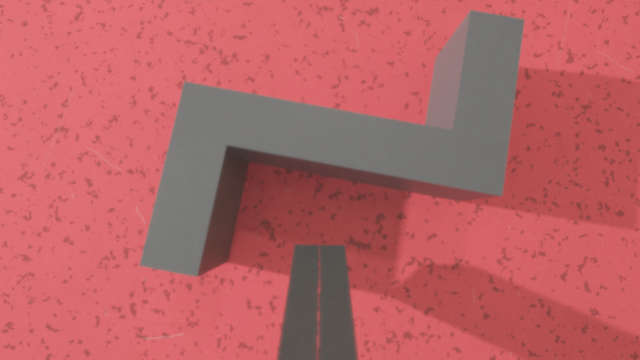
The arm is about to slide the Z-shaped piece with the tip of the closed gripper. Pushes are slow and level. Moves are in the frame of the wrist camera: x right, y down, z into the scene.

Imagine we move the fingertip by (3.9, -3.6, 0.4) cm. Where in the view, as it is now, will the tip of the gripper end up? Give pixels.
(431, 156)

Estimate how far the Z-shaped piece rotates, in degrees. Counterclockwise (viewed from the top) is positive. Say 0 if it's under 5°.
14

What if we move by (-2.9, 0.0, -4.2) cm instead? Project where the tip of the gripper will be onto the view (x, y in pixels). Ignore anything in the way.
(177, 316)

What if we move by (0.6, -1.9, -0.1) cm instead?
(336, 207)

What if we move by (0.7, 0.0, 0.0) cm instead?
(341, 264)
